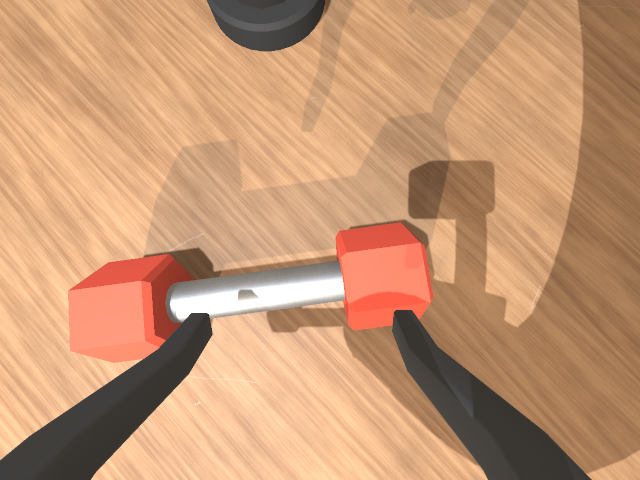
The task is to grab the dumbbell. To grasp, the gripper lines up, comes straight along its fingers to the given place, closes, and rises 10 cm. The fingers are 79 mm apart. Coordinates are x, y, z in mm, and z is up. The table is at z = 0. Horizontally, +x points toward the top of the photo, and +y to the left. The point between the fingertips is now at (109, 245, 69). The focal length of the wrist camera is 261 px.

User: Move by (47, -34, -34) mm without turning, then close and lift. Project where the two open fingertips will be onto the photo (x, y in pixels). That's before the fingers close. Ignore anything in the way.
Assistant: (297, 228) and (433, 225)

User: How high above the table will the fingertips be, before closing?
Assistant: 35 mm

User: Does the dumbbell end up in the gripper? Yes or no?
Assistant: No
